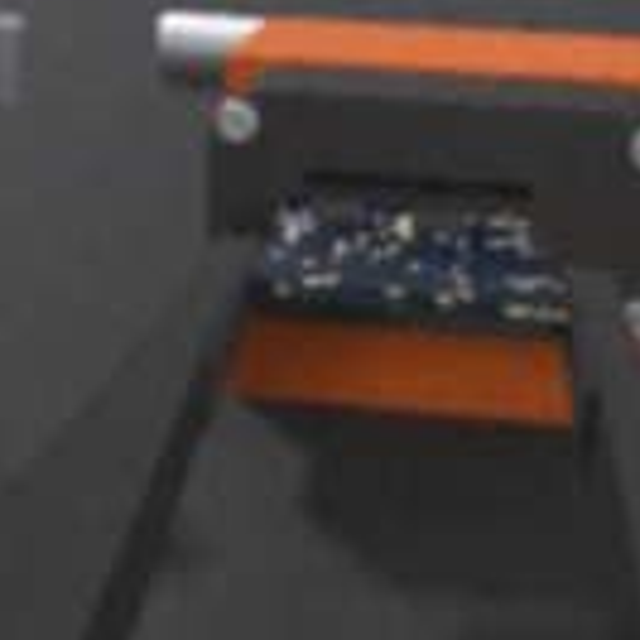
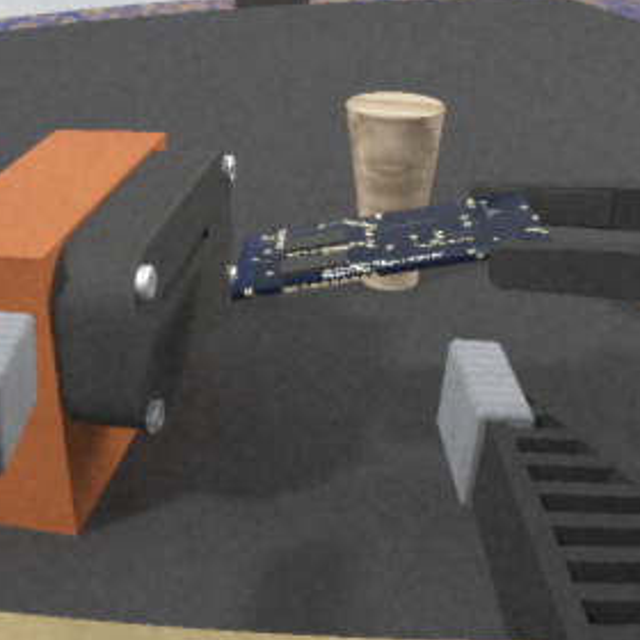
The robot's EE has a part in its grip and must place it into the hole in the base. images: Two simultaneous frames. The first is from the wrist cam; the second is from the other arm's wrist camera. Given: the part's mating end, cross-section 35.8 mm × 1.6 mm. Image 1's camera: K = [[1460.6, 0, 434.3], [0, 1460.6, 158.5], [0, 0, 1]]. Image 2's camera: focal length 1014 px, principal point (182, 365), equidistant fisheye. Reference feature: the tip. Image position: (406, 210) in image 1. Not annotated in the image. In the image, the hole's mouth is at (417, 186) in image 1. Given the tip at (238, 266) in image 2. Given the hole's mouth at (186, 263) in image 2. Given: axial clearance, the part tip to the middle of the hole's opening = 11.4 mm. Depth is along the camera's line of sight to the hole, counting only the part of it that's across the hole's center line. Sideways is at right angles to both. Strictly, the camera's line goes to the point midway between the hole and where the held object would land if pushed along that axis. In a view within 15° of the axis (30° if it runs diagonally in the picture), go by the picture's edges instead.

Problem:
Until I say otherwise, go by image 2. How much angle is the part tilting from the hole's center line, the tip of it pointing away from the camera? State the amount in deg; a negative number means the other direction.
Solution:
-3

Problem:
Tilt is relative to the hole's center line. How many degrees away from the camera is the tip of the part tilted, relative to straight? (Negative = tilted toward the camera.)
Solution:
-3°

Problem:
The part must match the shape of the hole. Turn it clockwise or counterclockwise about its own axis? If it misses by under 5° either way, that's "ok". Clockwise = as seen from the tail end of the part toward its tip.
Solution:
ok

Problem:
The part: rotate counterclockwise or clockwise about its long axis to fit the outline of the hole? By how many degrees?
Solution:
Counterclockwise, 4°

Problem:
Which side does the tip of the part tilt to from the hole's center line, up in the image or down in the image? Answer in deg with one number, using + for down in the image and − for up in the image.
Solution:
+14

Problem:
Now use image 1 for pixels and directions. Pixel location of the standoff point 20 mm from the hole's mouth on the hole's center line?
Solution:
(397, 230)

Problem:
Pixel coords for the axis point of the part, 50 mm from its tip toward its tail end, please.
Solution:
(409, 274)

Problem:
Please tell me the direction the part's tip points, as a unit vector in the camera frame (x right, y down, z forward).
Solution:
[-0.03, -0.12, 0.99]

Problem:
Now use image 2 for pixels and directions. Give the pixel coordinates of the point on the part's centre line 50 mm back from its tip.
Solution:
(473, 227)

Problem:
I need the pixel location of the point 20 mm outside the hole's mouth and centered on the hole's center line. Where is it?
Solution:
(278, 270)

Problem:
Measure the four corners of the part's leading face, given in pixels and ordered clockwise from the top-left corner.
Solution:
(243, 237), (245, 243), (231, 301), (229, 294)

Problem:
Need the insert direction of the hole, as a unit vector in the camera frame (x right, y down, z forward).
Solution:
[-0.96, -0.09, 0.26]

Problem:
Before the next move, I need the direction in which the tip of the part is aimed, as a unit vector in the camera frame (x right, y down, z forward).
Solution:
[-0.96, 0.15, 0.22]

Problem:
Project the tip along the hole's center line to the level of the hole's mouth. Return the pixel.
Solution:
(186, 263)

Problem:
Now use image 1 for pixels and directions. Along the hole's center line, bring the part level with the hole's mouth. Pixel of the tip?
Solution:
(417, 186)

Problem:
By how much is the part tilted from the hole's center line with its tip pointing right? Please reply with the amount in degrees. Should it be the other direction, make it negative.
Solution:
-4

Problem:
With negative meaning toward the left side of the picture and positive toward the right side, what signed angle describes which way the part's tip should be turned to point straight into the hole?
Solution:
+4°
